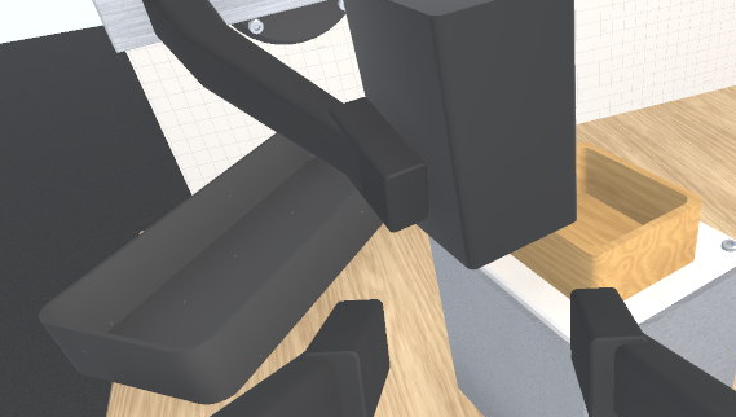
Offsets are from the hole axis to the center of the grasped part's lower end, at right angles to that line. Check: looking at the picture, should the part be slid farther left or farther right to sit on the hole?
Farther right
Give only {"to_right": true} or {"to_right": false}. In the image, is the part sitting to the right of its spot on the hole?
{"to_right": false}
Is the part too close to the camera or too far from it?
Too close
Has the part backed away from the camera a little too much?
No
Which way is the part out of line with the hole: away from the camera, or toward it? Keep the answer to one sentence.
It is out of line toward the camera.
